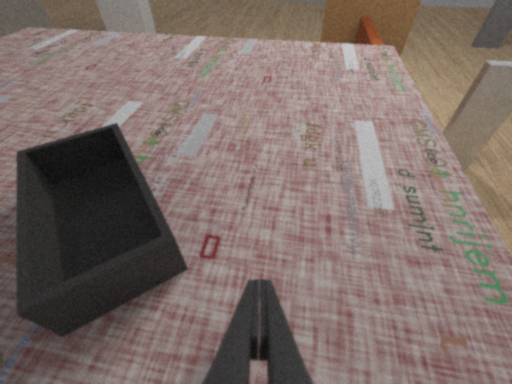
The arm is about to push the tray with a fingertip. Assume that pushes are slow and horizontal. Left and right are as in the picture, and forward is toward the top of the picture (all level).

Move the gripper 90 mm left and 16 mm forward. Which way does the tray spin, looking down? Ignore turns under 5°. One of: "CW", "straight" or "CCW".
CW

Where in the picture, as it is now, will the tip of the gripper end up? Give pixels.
(58, 252)

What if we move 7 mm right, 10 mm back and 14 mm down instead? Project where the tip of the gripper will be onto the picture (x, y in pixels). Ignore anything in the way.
(275, 322)

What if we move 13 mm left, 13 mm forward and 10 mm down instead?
(230, 268)

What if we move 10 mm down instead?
(259, 295)
